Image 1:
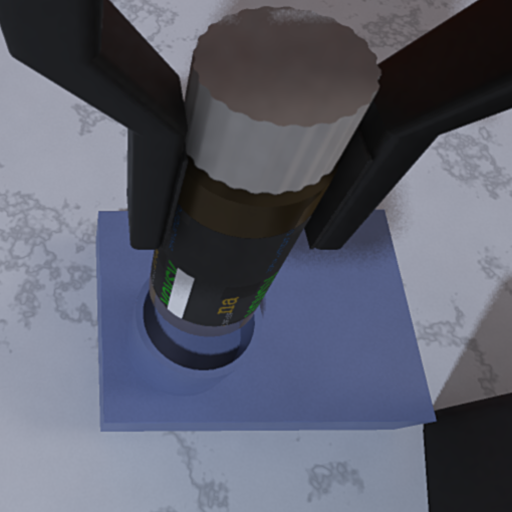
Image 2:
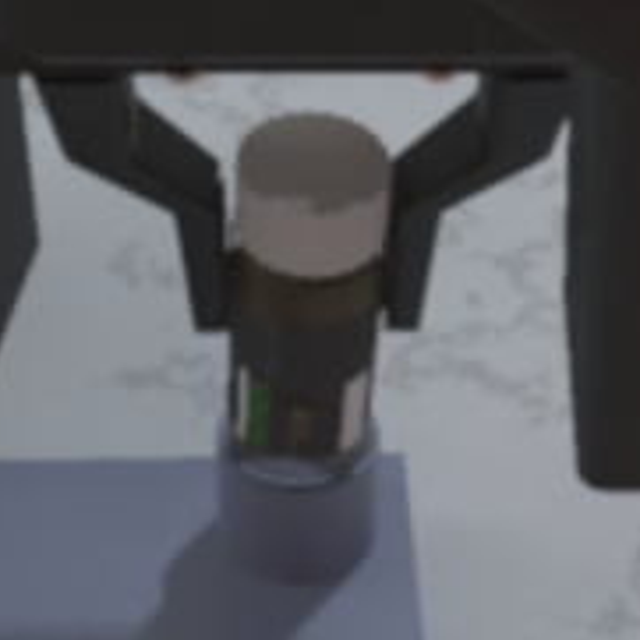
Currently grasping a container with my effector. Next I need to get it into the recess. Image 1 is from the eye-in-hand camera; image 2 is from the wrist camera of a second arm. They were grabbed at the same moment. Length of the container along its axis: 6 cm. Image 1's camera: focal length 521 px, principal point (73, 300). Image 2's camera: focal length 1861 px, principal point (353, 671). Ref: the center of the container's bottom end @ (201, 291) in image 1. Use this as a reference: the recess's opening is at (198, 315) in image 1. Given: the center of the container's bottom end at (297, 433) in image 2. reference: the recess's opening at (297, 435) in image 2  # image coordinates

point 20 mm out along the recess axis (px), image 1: (221, 283)
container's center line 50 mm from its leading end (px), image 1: (262, 122)
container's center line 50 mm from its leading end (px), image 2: (310, 214)
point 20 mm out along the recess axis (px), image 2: (297, 345)
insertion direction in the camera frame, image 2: [-0.02, 0.68, 0.74]
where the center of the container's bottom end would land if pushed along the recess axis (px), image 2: (297, 451)
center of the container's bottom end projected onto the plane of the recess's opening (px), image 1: (197, 297)
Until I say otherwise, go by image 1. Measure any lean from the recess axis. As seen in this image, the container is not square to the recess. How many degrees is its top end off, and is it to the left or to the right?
2 degrees, to the left
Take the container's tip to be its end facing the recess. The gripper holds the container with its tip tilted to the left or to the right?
The tip is tilted to the right.
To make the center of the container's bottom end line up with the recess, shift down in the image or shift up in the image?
down
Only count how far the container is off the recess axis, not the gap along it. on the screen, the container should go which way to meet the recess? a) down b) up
a
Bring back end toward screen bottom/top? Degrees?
Toward screen bottom, 8°
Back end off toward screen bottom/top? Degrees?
Toward screen top, 8°
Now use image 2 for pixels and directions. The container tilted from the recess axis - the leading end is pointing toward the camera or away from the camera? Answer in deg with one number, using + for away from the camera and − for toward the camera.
+8
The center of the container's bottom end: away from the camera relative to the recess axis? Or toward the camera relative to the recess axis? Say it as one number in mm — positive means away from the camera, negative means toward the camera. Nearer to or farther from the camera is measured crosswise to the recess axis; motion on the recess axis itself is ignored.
-4.4
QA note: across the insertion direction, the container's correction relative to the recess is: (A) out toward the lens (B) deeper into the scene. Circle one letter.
B
